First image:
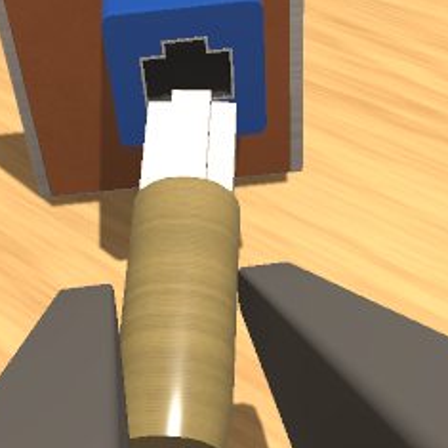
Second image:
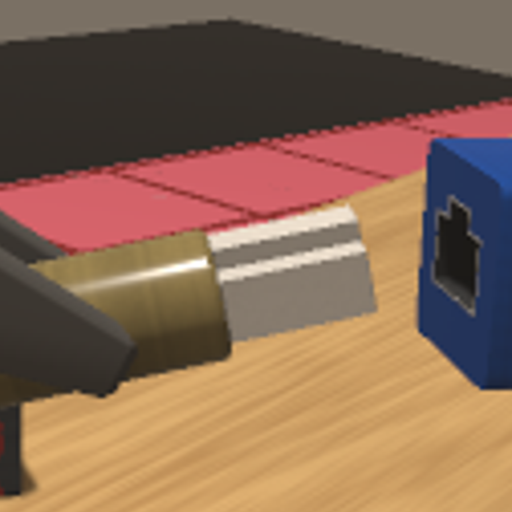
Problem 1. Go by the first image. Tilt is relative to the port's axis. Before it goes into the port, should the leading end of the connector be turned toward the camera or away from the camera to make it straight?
away
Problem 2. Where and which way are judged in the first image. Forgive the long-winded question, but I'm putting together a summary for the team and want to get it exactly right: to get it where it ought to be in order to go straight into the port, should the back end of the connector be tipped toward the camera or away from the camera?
Toward
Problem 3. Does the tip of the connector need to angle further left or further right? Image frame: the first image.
Further left
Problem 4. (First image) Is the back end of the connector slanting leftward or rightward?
It slants leftward.
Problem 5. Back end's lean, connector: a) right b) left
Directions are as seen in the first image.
b
